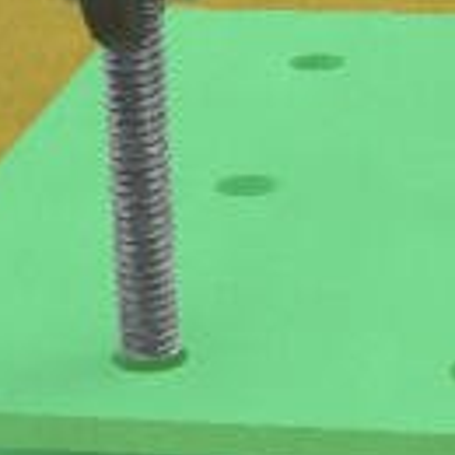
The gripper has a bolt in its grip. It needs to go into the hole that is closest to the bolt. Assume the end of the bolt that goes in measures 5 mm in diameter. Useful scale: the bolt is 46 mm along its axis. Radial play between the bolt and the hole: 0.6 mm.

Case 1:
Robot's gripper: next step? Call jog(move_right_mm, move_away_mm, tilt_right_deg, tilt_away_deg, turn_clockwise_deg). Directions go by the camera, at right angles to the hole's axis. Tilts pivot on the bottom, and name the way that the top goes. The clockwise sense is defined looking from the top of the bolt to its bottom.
jog(0.0, -0.2, 0, 0, 0)

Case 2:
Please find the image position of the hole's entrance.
[149, 357]

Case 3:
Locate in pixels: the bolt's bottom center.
[149, 349]

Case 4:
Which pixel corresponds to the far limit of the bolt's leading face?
[149, 338]

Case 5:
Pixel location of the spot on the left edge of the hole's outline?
[110, 359]

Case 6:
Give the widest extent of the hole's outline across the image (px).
78 px

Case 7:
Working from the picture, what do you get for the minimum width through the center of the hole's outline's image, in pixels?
30 px

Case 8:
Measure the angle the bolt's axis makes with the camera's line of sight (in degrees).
67°

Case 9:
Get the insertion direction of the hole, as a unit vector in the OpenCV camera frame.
[0.03, 0.92, 0.38]

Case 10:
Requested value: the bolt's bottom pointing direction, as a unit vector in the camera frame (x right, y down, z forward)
[0.03, 0.92, 0.38]

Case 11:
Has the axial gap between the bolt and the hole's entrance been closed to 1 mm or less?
yes

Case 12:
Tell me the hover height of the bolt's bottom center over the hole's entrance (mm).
1 mm

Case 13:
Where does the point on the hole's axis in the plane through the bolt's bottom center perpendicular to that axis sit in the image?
[149, 351]

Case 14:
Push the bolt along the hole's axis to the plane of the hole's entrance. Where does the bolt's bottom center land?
[150, 355]

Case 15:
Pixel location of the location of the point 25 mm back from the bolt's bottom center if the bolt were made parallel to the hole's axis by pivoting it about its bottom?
[133, 43]

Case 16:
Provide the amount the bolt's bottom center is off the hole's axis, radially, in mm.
0 mm
